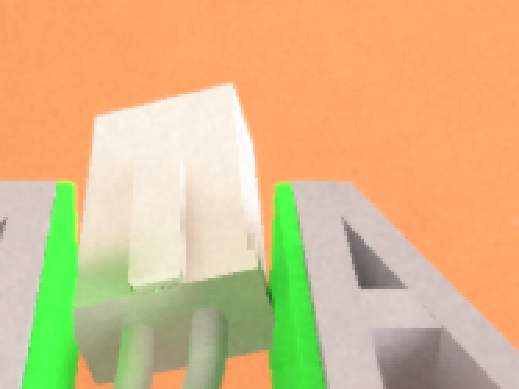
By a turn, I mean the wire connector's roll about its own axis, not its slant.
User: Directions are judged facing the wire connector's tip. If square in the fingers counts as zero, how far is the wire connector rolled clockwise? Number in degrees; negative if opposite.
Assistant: 17
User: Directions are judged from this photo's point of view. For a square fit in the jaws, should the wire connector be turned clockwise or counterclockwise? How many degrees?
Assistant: Clockwise, 17 deg
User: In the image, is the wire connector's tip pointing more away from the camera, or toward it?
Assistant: Away
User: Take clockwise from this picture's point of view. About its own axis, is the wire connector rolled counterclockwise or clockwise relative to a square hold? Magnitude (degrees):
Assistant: Counterclockwise, 17 deg
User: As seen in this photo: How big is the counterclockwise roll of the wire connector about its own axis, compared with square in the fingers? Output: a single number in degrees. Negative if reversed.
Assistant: 17
